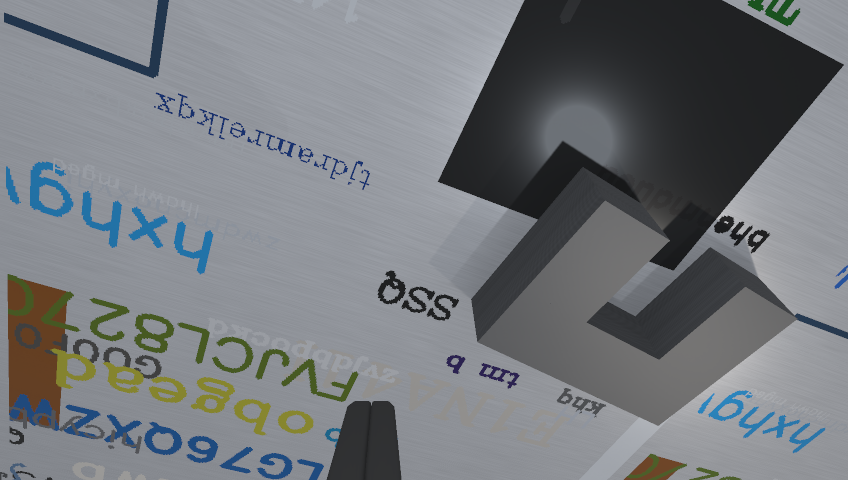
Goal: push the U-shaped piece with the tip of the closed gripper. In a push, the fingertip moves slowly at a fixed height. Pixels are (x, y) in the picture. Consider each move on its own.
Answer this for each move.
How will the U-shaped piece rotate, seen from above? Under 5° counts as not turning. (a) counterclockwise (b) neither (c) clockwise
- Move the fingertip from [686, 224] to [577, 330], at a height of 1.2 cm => a
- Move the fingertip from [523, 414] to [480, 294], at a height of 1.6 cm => c
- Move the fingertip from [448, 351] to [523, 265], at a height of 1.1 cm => c
